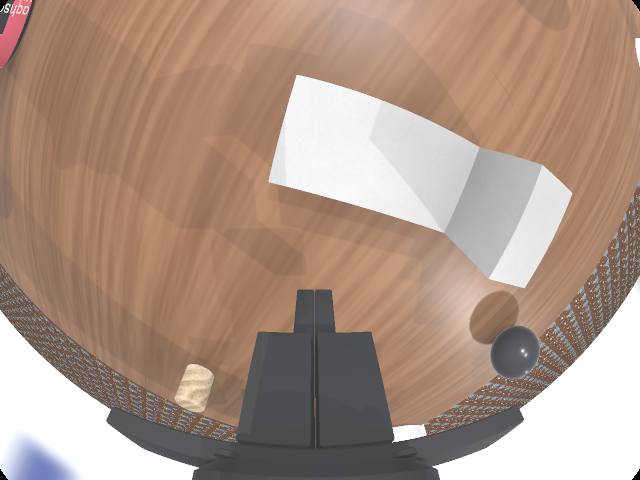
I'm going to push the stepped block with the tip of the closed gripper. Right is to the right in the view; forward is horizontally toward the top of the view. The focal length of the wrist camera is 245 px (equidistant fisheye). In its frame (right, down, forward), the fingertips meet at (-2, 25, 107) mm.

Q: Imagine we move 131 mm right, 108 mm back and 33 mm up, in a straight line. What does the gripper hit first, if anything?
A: Nothing

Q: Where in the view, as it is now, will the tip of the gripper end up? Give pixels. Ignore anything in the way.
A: (485, 412)

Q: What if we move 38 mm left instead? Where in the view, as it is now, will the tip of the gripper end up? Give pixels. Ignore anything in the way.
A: (232, 294)

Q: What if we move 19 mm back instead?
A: (315, 325)

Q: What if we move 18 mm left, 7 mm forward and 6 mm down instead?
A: (273, 275)

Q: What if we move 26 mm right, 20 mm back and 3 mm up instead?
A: (368, 329)
